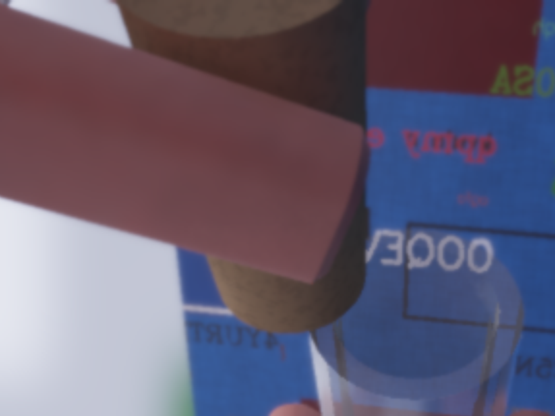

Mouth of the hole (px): (415, 309)
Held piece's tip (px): (292, 274)
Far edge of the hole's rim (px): (407, 246)
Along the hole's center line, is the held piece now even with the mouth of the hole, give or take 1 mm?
Yes
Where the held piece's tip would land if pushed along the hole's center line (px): (292, 275)
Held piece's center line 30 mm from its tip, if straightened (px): (255, 62)
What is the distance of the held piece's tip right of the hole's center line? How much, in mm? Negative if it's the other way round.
-15.3
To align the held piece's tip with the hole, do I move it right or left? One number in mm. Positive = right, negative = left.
+15.3
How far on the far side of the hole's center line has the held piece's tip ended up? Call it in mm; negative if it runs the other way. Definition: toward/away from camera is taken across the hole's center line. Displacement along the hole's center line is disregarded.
+6.8
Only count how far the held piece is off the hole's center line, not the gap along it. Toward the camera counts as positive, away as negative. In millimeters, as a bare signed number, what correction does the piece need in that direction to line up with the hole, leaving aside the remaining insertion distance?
6.8
